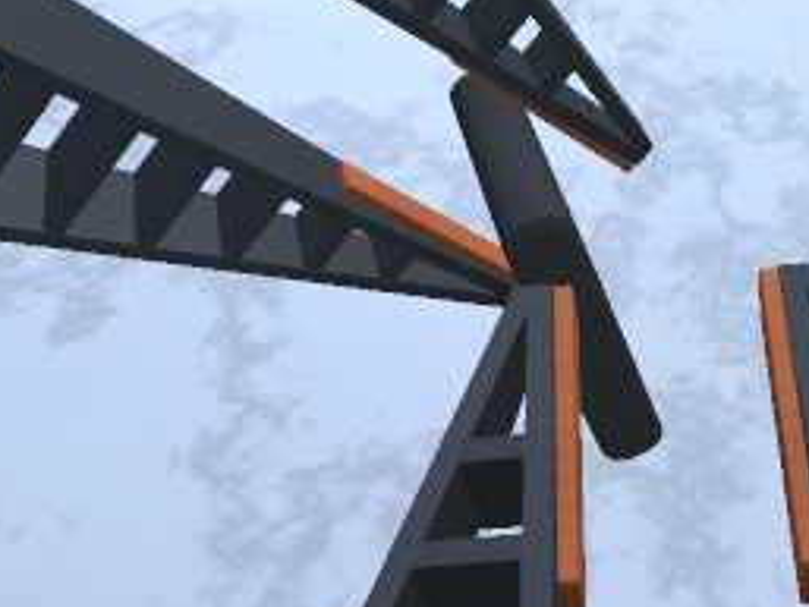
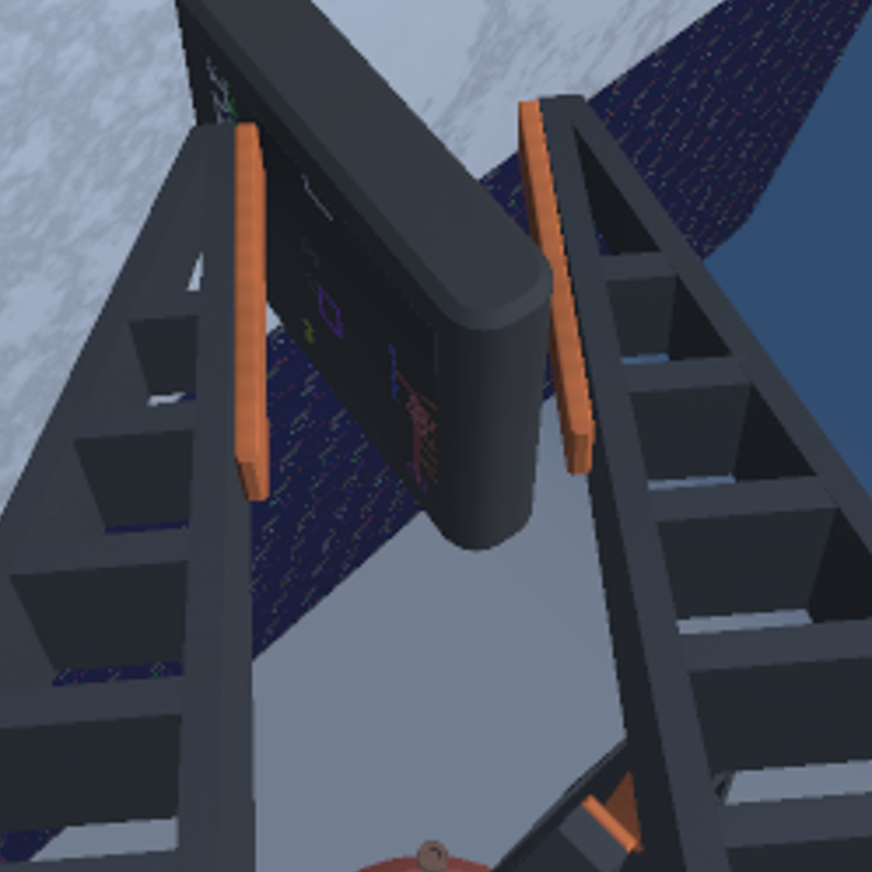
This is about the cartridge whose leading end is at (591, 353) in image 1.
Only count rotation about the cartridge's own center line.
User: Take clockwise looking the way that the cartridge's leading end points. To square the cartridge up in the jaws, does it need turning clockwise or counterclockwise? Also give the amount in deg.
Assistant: 30.2° clockwise
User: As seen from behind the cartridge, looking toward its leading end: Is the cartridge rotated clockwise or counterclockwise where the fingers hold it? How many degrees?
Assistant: 30.2° counterclockwise
